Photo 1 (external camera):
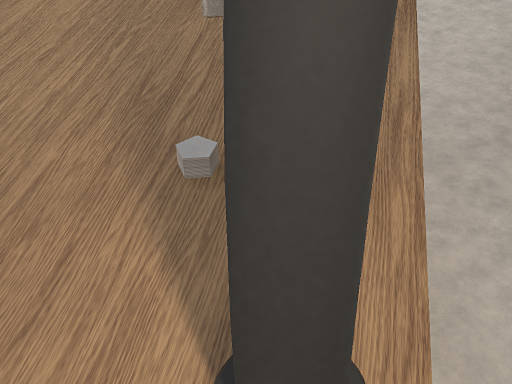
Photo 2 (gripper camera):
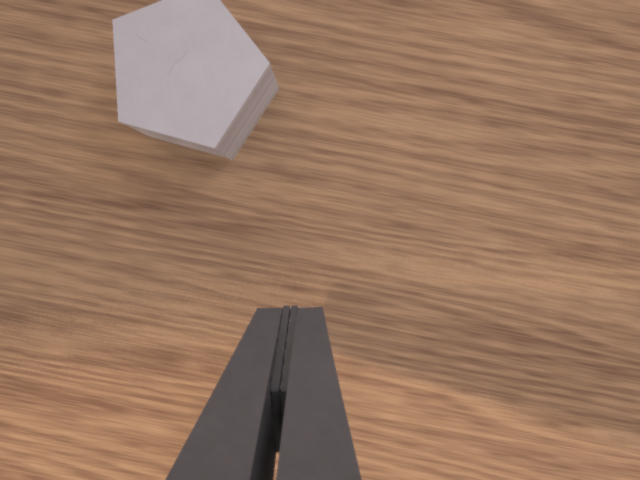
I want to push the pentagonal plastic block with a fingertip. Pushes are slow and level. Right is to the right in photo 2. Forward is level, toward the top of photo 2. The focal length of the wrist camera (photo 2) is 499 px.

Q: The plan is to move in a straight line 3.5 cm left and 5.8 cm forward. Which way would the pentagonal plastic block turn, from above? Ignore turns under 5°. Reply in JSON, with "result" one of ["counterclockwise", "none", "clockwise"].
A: {"result": "clockwise"}
